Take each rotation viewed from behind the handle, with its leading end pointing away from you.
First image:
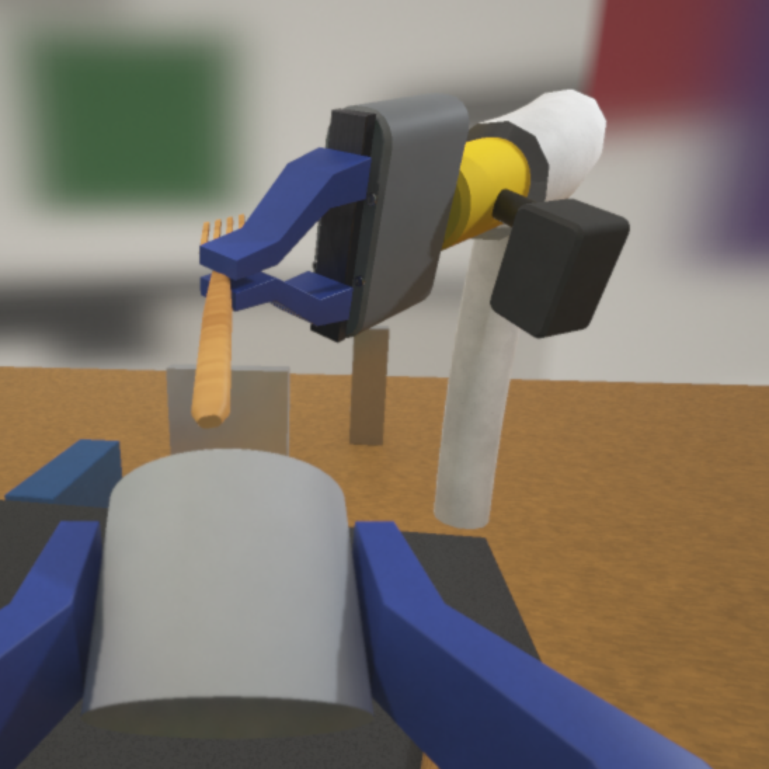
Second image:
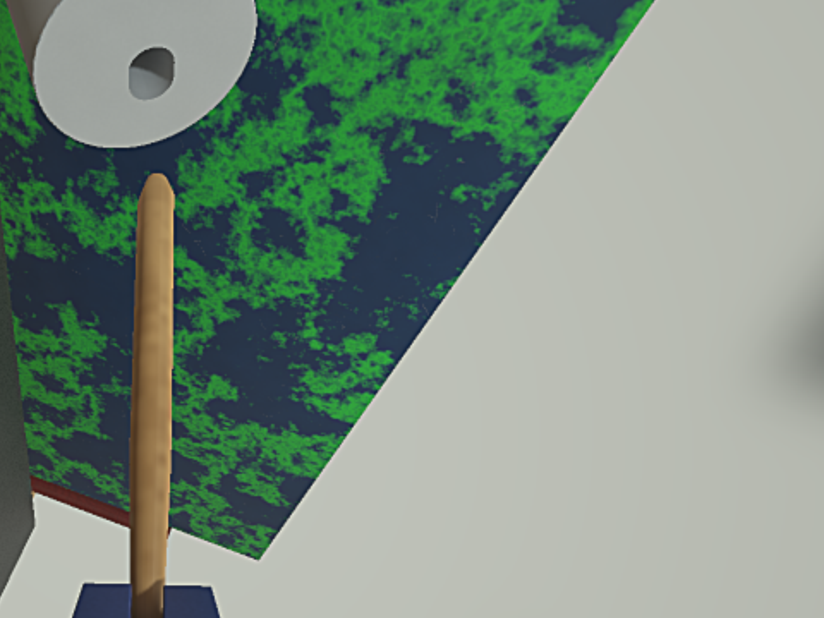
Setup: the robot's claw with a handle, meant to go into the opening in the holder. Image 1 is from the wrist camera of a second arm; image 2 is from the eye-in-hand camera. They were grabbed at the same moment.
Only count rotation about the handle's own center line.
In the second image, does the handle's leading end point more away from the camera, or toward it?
Away
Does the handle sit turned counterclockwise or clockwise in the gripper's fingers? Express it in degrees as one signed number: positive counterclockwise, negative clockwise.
-13
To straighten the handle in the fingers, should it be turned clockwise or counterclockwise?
Counterclockwise
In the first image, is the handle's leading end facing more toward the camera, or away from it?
Toward
